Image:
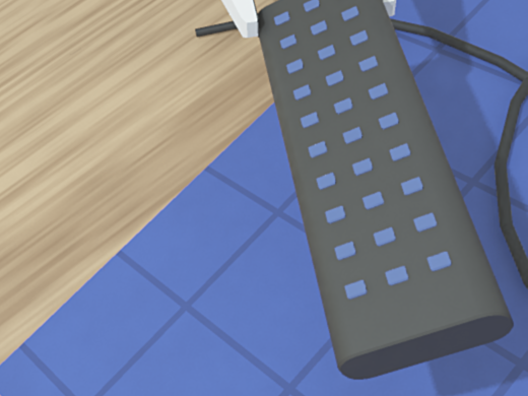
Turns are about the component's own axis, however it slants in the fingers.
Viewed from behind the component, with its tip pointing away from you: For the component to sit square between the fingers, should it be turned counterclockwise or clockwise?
counterclockwise

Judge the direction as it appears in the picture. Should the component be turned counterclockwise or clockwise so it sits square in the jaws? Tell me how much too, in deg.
clockwise, 21.4°

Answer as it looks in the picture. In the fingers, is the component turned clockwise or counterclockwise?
counterclockwise

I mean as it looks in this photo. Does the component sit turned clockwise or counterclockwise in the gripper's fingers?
counterclockwise

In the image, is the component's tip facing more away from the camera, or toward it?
toward
